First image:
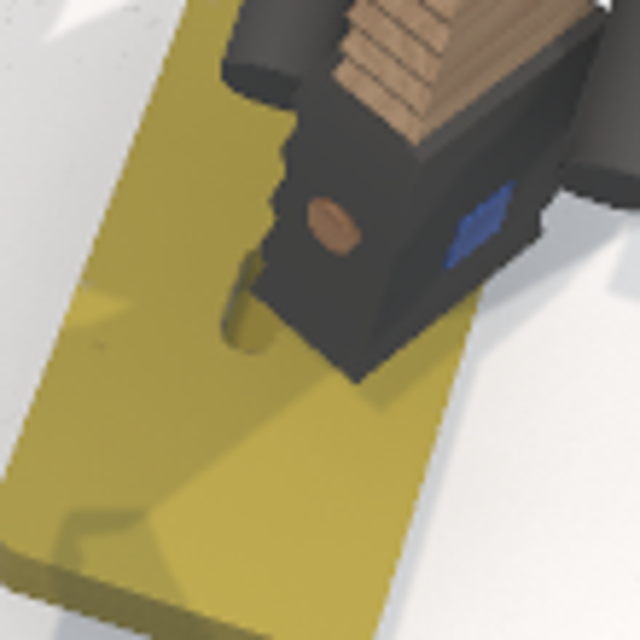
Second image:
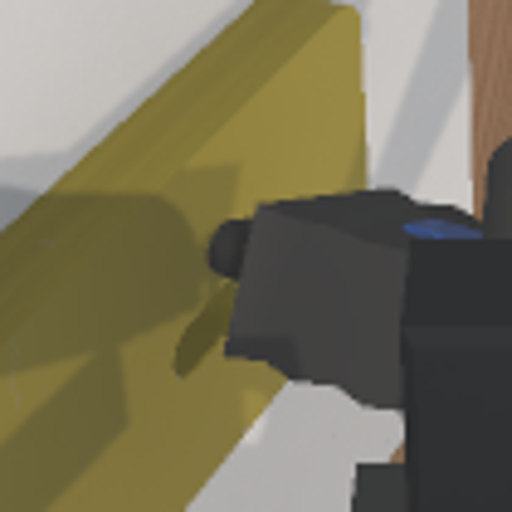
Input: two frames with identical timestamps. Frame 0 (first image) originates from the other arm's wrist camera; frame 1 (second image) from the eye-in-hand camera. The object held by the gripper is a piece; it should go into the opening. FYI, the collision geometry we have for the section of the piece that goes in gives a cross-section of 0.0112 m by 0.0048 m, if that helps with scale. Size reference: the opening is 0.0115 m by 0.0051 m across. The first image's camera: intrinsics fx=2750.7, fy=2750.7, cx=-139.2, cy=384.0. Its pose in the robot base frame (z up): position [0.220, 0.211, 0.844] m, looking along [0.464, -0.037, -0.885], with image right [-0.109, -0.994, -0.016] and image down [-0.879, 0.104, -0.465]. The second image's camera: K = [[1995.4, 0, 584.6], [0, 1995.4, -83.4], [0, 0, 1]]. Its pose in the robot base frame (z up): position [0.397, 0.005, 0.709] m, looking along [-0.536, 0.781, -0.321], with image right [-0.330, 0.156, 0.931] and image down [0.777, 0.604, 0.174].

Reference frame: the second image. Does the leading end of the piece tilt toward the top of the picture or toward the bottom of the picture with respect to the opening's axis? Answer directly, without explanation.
up
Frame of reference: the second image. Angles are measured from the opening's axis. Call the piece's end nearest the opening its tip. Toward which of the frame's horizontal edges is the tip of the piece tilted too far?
Toward the top edge
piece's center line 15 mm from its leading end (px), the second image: (388, 291)
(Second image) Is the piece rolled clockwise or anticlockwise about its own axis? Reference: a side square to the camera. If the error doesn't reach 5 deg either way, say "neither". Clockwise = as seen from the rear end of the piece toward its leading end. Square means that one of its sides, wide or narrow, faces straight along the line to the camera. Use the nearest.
anticlockwise
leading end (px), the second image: (241, 243)
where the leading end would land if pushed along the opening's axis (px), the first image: (375, 333)
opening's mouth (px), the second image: (209, 329)
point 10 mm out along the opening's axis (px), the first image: (272, 242)
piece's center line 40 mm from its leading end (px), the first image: (469, 21)
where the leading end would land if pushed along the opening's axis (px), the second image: (199, 232)
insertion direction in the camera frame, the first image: [0.02, 0.46, 0.89]
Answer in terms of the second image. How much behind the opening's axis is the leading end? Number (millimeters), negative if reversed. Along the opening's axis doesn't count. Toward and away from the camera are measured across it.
-7.4
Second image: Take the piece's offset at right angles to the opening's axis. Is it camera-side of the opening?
Yes.
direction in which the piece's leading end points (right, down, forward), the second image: [-0.90, -0.21, 0.38]
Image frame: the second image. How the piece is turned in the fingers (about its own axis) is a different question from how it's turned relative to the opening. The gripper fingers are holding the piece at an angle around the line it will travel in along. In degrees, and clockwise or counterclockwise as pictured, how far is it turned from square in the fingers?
29 degrees, clockwise
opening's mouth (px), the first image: (259, 298)
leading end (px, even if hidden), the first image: (382, 309)
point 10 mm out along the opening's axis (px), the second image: (306, 356)
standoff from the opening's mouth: 4.3 mm
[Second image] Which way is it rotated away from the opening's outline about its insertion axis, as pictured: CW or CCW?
CW
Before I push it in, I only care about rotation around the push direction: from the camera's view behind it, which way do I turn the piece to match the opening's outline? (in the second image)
Counterclockwise
